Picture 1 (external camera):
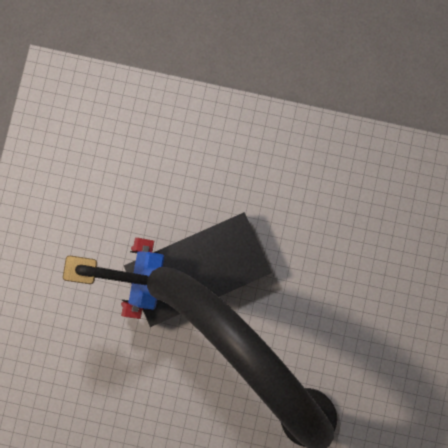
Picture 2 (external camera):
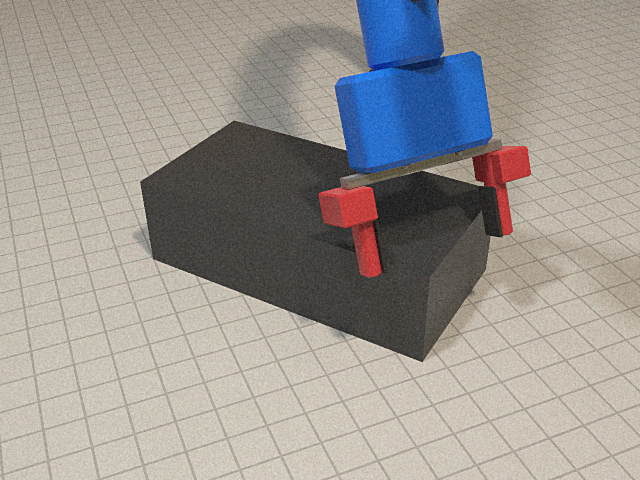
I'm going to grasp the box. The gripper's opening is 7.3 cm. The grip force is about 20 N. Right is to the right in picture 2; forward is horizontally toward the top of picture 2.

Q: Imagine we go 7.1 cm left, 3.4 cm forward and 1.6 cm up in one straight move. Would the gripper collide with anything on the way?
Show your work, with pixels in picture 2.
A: Path of the gripper's tip: (439, 253) to (312, 198)
Height above the table: 6.5 cm to 8.1 cm
Nothing is in the way.
Answer: No.
